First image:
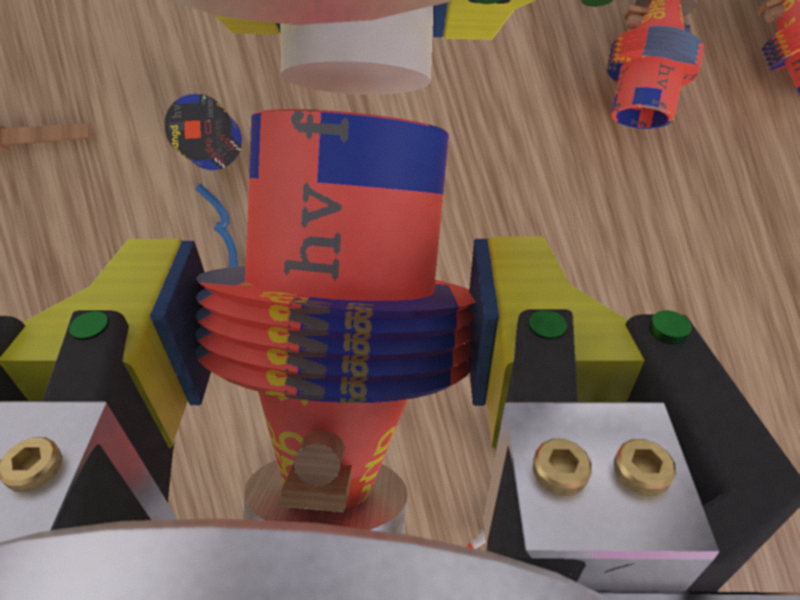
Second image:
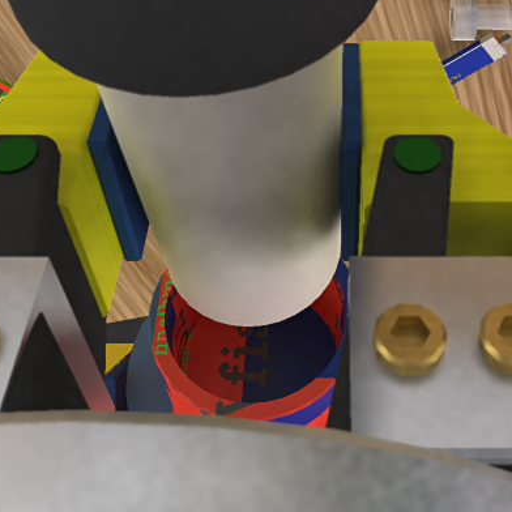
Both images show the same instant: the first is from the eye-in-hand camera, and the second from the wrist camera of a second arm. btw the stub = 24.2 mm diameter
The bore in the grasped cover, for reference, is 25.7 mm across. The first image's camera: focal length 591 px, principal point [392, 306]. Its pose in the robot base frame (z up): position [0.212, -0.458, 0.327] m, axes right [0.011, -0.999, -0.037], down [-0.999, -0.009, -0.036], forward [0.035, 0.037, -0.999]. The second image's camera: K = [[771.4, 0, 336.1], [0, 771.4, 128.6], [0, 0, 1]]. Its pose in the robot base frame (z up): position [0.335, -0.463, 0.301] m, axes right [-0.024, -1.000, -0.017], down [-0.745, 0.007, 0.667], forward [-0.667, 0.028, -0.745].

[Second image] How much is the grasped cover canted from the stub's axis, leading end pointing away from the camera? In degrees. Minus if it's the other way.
-1
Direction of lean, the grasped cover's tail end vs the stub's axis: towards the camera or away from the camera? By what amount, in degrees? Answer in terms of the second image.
away, 1 deg
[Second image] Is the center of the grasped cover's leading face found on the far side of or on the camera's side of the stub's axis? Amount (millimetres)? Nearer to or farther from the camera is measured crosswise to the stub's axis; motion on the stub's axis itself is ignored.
camera's side, 6.3 mm
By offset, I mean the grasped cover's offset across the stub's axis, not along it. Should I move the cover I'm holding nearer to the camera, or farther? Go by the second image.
I should move it farther.
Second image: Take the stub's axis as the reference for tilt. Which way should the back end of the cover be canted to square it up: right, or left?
It should be canted right.
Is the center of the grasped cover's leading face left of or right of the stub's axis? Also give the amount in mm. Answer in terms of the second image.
left, 1.5 mm
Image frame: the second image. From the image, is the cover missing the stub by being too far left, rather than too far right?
Yes
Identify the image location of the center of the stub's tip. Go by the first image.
[356, 79]
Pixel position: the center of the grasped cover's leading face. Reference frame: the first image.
[351, 125]
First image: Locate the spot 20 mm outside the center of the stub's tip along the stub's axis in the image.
[353, 204]
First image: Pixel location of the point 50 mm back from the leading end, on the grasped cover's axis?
[331, 431]
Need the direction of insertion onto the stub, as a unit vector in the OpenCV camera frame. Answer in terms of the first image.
[0.03, -0.99, -0.16]
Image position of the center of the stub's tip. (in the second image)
[253, 243]
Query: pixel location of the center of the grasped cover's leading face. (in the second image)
[255, 311]
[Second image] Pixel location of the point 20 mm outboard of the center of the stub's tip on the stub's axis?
[264, 304]
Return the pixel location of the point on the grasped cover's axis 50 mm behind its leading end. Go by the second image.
[264, 413]
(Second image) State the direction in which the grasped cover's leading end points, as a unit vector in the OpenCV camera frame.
[0.05, -0.59, -0.81]
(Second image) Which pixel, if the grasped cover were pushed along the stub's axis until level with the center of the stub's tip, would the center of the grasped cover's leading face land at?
[250, 286]
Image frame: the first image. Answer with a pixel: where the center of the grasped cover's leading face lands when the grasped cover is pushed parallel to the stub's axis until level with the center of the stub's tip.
[352, 70]
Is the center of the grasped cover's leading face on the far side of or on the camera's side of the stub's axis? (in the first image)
camera's side
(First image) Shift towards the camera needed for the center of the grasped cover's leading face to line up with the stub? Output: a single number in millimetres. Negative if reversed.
-6.5
